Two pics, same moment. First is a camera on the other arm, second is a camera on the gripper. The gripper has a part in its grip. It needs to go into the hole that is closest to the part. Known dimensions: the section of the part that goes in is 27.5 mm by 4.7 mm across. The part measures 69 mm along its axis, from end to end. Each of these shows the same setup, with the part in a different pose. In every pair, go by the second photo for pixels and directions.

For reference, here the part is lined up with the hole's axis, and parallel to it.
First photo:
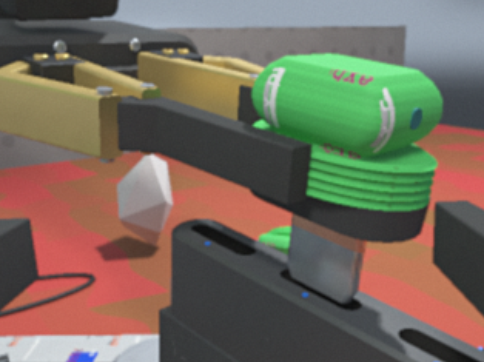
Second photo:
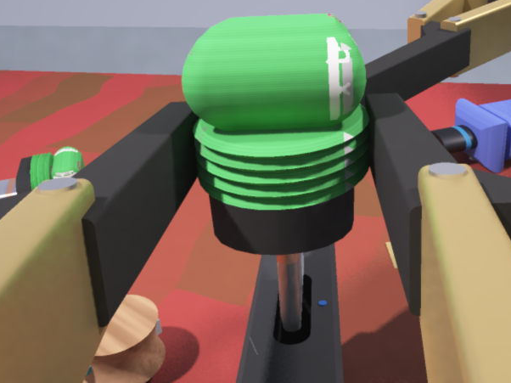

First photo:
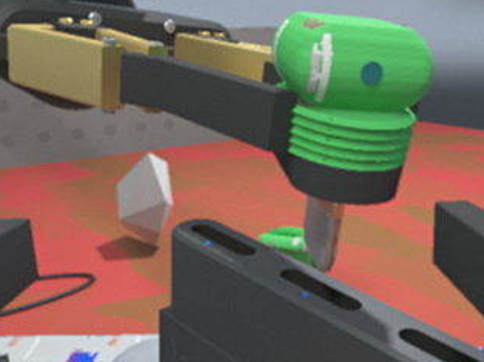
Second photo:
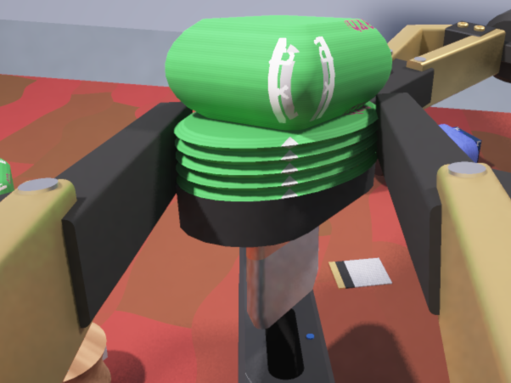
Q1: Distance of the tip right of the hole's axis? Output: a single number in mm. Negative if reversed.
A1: 0
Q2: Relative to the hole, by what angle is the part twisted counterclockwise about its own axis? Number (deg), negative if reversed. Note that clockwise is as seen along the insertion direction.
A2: -37
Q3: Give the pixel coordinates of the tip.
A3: x=285, y=305
